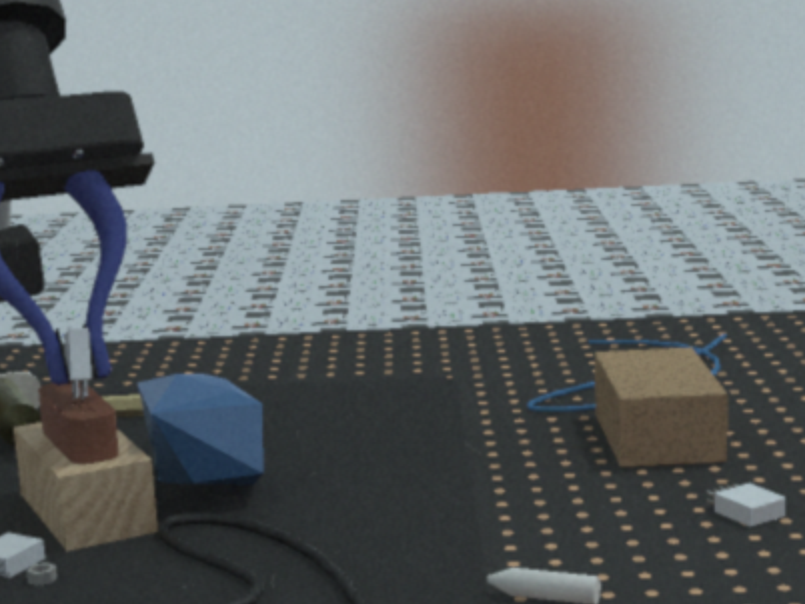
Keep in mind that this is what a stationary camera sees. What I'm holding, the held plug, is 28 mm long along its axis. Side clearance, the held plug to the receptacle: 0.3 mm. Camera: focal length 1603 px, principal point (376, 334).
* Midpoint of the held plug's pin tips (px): (80, 397)
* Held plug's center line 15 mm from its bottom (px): (77, 361)
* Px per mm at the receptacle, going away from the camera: 0.7
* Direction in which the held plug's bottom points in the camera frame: [0.08, 0.99, -0.10]
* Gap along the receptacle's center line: 3.2 mm
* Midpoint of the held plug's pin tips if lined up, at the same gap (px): (82, 399)
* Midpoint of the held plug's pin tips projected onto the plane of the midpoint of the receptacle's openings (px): (80, 404)

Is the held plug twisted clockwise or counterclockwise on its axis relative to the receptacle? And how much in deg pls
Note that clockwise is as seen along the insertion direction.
8° clockwise

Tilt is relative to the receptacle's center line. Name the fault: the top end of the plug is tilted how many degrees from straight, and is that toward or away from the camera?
21 degrees away from the camera

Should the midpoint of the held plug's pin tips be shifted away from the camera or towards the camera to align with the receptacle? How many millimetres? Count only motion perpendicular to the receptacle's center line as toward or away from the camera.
Hard to tell from this view: somewhere between 8.0 mm towards and 5.0 mm away. I'd look again from closer, or from another side.

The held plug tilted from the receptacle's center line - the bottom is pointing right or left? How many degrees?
2° left

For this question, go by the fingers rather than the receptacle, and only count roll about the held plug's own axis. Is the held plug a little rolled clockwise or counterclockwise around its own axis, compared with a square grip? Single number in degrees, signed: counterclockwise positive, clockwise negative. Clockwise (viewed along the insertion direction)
-7
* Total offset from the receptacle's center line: 3.2 mm
